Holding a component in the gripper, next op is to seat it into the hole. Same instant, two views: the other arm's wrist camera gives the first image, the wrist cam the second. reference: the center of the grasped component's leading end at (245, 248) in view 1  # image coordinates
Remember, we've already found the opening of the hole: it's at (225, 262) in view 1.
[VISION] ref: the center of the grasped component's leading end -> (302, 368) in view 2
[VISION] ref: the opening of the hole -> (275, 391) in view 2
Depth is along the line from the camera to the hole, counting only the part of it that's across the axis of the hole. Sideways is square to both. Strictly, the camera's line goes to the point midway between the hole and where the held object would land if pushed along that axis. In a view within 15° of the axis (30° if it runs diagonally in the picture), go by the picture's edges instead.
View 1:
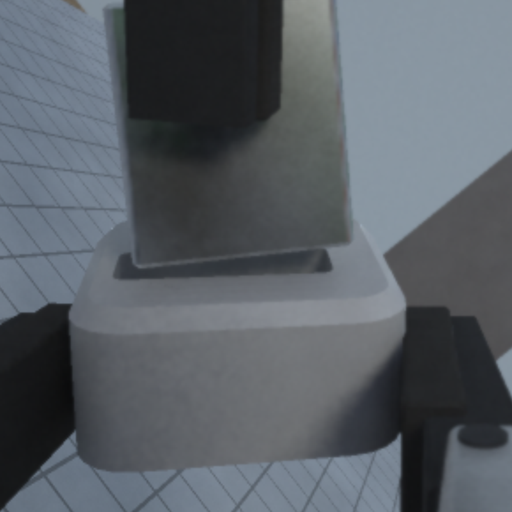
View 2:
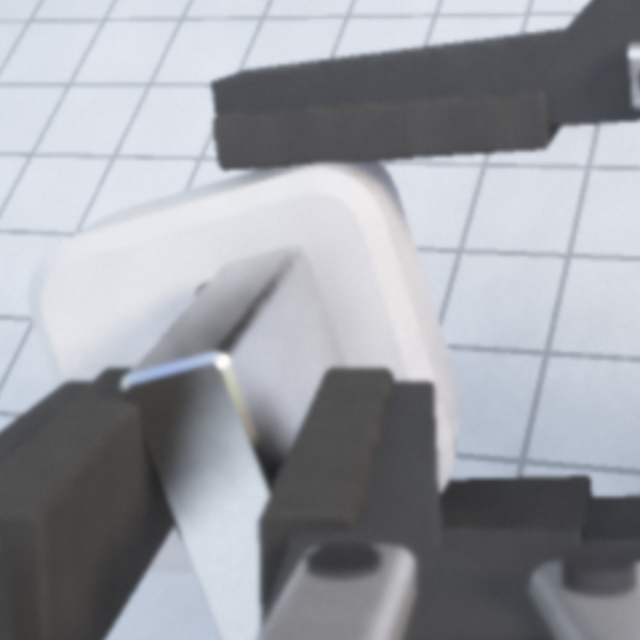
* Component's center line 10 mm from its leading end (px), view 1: (238, 174)
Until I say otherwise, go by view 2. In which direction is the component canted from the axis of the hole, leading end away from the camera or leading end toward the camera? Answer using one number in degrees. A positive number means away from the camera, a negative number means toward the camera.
-6.8
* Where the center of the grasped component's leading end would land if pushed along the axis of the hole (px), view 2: (307, 359)
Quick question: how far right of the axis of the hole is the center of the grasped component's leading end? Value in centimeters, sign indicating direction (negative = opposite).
0.13
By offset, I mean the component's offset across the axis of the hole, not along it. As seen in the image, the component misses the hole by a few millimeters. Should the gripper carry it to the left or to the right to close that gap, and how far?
To the left, 1.3 mm
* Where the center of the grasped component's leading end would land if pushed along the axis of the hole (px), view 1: (245, 273)
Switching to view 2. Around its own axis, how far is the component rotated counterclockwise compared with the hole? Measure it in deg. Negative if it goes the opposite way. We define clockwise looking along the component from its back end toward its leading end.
0.3
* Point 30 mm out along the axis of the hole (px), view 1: (222, 42)
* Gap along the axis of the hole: 0.35 cm
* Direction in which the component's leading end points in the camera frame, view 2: [0.09, -0.26, 0.96]
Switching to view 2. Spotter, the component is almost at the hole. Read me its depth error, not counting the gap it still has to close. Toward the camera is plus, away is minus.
+5.3 mm
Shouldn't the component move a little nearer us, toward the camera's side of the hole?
No
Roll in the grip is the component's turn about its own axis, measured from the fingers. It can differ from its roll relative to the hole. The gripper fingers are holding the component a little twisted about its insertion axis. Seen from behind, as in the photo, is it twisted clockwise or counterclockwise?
Counterclockwise
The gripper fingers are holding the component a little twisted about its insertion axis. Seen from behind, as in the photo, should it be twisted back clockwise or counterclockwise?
Clockwise
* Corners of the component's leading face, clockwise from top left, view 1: (143, 251), (341, 230), (350, 245), (137, 268)
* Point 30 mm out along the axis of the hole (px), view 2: (216, 489)
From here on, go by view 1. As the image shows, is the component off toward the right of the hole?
Yes
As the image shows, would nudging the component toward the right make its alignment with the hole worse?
Yes
